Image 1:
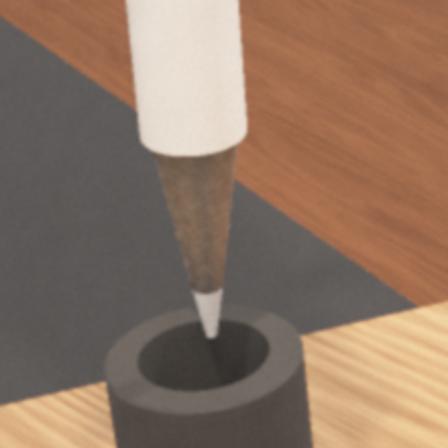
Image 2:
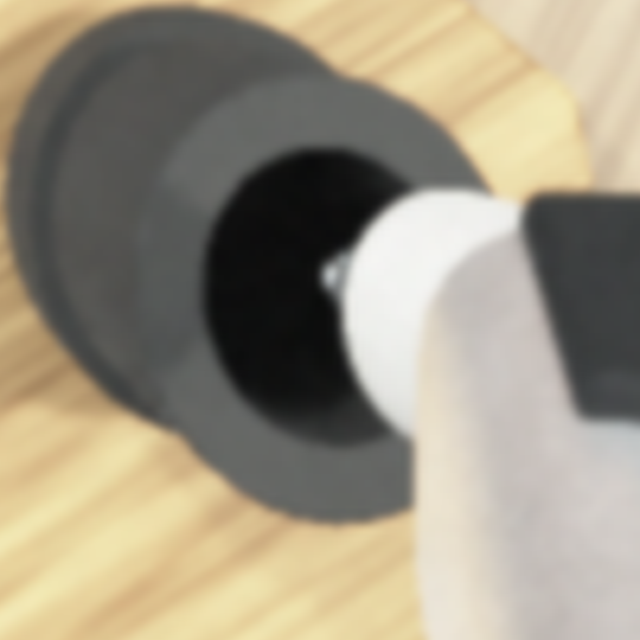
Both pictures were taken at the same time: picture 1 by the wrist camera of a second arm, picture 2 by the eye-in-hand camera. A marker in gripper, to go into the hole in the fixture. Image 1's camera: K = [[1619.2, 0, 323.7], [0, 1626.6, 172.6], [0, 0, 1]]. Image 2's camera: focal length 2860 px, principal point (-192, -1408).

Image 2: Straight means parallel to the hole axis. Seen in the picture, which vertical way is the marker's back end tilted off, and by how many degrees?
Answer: Up, 2.4°
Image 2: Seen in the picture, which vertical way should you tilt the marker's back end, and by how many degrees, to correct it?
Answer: Down, 2.4°
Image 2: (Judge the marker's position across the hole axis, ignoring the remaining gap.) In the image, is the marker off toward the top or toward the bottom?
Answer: Top
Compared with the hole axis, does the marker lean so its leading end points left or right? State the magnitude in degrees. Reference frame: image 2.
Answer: 0.8° left
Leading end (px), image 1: (211, 334)
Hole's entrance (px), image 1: (203, 354)
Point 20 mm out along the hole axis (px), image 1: (186, 228)
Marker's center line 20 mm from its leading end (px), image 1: (200, 208)
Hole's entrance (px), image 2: (330, 293)
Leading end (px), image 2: (336, 276)
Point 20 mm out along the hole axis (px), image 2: (399, 337)
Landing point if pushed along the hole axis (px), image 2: (326, 270)
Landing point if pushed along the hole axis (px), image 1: (213, 354)
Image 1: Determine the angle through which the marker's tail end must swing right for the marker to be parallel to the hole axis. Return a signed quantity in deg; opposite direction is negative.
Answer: -2.0
